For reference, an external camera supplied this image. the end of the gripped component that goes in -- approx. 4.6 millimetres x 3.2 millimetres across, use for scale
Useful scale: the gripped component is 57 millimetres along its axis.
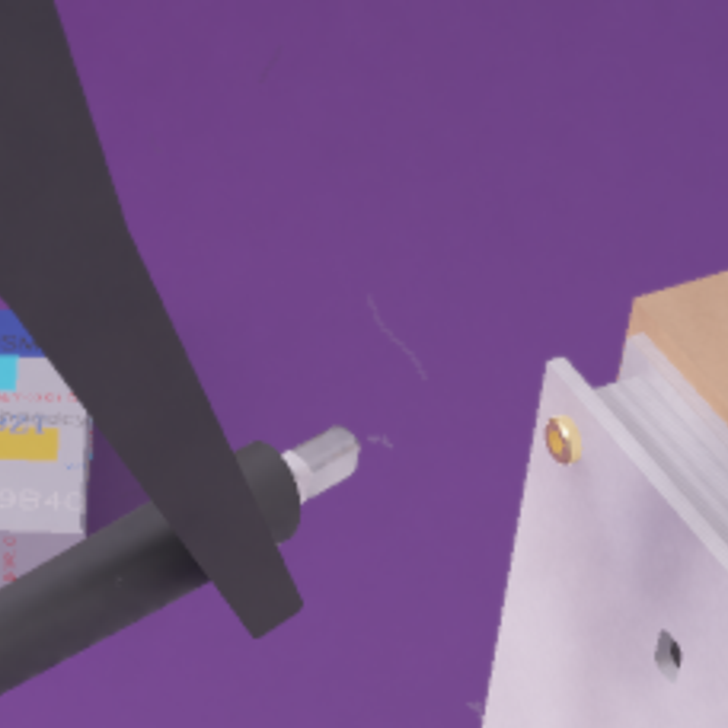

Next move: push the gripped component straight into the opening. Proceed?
No. Tilt the gripped component's tail end 11 degrees toward the top of the picture and 10 degrees away from the viewer, pivoting on its leading end. Twist it 4 degrees anticlockwise, as seen from its tail end. Move the gripped component 27.7 mm toward the bottom of the picture and 8.3 mm away from the viewer. Then push it straight in.
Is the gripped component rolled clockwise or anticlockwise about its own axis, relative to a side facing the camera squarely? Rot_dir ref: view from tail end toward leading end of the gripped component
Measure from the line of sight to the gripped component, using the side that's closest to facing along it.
anticlockwise
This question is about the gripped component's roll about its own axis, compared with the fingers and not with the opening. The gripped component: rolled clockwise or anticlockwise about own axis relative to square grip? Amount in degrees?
Can't tell exactly from this view: somewhere between 13 degrees clockwise and 16 degrees anticlockwise. A closer look or another angle would help.
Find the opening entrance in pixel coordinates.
(668, 656)
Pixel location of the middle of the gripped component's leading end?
(346, 448)
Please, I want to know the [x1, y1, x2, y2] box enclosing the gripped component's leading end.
[334, 426, 359, 469]
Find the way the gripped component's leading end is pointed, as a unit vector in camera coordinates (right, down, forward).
[0.72, -0.47, 0.52]
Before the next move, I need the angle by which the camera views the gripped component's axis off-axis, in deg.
56 degrees
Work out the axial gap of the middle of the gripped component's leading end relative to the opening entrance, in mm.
29.0 mm
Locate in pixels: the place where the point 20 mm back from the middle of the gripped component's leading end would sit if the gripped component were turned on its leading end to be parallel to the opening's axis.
(144, 510)
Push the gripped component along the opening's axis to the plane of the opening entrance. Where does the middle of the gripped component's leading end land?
(618, 365)
